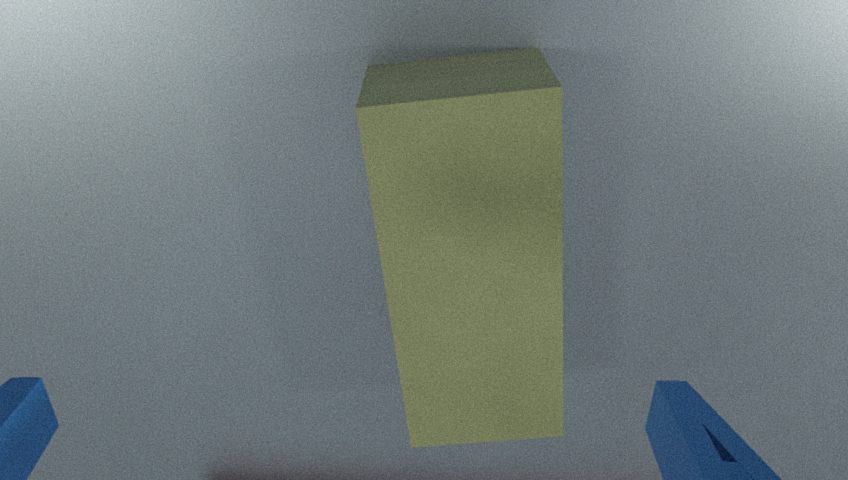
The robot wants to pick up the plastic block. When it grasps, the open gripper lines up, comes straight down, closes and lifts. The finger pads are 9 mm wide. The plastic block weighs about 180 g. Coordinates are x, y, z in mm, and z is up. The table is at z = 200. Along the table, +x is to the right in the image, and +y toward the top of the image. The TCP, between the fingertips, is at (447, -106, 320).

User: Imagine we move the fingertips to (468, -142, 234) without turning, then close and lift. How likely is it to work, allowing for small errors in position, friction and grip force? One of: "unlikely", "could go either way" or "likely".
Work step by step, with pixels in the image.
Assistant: Open fingertips: (311, 281) and (612, 283)
Their height above the table: 34 mm
Way in: clear.
The fingers overlap it by 3 mm from their tips.
Width at the pads: 49 mm
Once gripped, the pads press on it about 5° from head-on.
Weight: about 180 g
Center of mass: (470, 260), 3 mm horizontally from the middle of where it's gripped
The pads can hold that.
Answer: likely

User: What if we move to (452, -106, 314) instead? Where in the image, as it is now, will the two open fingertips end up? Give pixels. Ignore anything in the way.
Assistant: (98, 375) and (668, 378)
